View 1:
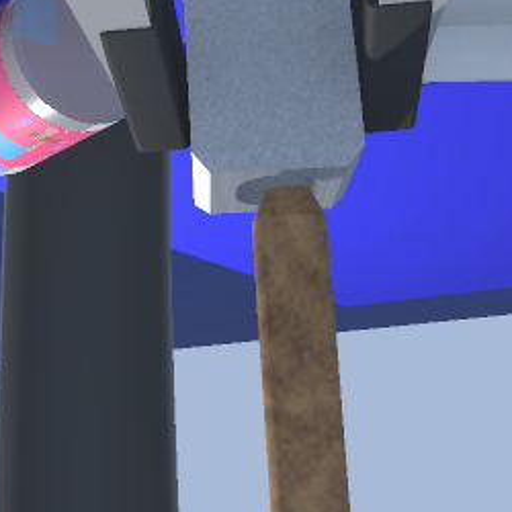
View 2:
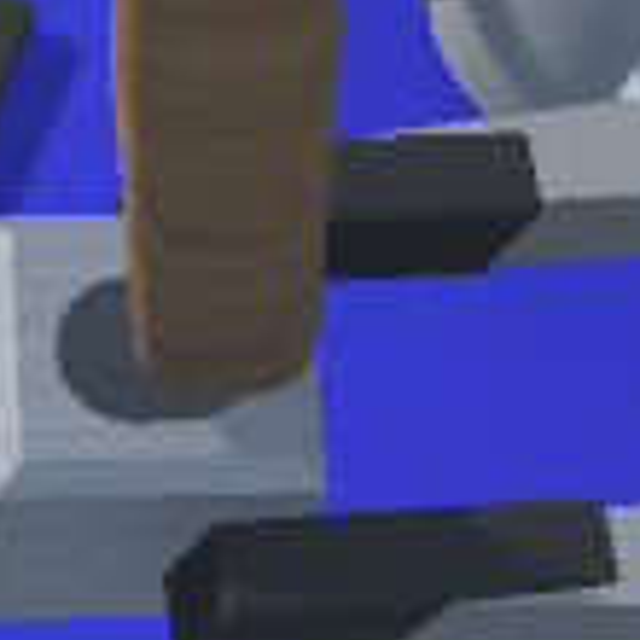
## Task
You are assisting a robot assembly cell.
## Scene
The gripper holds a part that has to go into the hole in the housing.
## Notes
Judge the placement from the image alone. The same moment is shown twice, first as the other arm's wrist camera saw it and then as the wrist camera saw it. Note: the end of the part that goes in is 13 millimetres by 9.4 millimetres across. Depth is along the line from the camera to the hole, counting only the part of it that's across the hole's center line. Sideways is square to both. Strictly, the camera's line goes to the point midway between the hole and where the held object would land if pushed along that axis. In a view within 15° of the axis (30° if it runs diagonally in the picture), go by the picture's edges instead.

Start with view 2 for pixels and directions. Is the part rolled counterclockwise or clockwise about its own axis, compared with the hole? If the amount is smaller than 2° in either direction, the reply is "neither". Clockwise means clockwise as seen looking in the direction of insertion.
neither
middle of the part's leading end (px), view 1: (286, 190)
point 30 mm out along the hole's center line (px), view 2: (209, 194)
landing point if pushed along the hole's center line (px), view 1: (285, 180)
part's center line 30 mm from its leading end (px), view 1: (304, 431)
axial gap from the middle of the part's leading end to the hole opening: 1.3 mm
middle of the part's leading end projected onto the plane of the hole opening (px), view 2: (223, 357)
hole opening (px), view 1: (277, 190)
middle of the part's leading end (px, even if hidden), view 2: (225, 351)
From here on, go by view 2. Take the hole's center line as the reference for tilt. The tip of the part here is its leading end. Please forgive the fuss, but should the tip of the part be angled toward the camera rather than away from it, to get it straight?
Yes
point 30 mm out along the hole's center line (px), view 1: (295, 423)
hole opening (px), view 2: (157, 348)
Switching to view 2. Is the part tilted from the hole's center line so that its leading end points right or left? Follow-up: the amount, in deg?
right, 6.8°
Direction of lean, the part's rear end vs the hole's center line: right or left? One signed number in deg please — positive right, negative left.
-6.8
